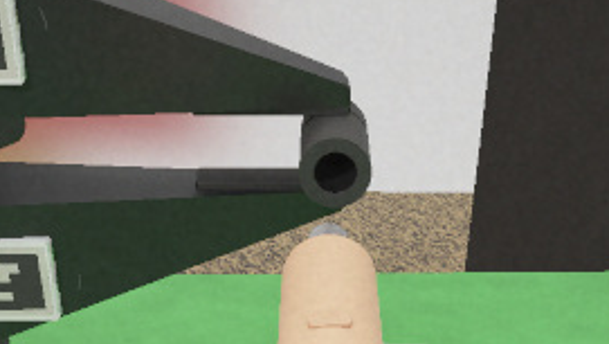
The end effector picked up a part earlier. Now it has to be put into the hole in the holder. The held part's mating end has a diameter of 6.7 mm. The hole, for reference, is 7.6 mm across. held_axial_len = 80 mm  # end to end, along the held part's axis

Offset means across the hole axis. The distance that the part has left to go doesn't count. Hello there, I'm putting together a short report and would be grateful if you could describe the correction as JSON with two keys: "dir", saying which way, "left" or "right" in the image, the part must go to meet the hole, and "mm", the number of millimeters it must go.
{"dir": "right", "mm": 1}

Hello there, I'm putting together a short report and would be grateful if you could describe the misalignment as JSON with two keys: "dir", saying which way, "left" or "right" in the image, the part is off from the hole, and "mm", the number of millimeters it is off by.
{"dir": "left", "mm": 1}

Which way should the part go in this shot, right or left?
It should go right.

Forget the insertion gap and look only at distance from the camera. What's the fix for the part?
Move it toward the camera.

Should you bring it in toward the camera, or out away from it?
In toward the camera

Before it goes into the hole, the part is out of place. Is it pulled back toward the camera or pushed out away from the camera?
Pushed out
